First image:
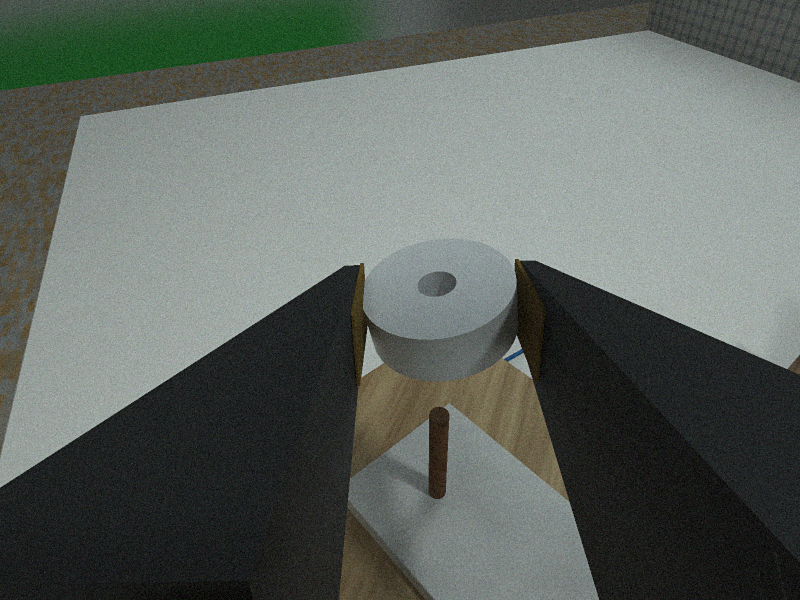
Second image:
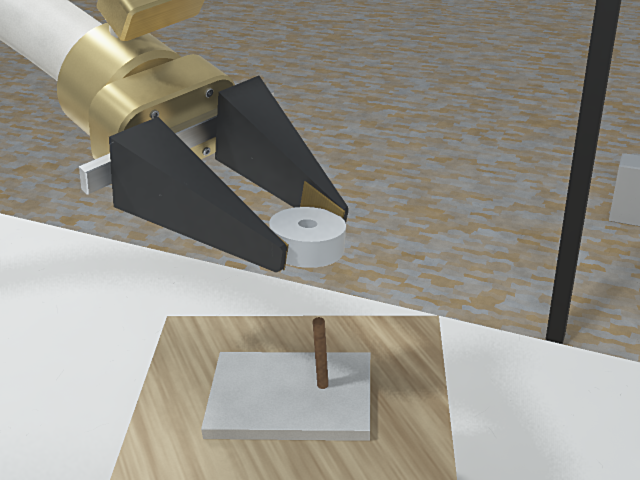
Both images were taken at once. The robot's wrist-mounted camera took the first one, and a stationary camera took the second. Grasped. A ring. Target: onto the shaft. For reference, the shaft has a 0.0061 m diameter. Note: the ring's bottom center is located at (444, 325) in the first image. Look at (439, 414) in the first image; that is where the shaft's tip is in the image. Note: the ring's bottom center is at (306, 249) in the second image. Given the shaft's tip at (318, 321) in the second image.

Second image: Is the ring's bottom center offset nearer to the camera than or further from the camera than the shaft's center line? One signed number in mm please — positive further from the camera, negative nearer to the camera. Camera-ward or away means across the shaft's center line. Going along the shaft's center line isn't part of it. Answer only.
3.4

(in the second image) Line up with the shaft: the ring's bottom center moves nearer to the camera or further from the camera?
nearer

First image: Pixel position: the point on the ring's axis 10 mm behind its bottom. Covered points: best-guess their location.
(438, 294)

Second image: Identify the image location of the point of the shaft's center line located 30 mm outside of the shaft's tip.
(315, 272)

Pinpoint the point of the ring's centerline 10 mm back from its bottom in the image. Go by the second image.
(307, 230)

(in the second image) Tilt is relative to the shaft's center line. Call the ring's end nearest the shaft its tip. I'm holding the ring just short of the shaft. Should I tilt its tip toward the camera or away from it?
Away from the camera.

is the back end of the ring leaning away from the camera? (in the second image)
yes

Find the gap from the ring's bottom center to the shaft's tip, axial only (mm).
41.3 mm

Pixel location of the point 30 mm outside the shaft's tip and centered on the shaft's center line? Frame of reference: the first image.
(441, 344)

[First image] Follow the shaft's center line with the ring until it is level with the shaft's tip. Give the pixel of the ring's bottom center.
(440, 428)

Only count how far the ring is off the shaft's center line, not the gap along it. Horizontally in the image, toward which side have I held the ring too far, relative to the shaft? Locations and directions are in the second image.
The left.

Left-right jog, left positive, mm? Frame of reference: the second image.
-3.4 mm

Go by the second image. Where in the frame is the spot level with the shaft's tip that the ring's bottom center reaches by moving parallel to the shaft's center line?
(311, 317)

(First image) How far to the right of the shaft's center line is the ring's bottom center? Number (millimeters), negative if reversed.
0.6
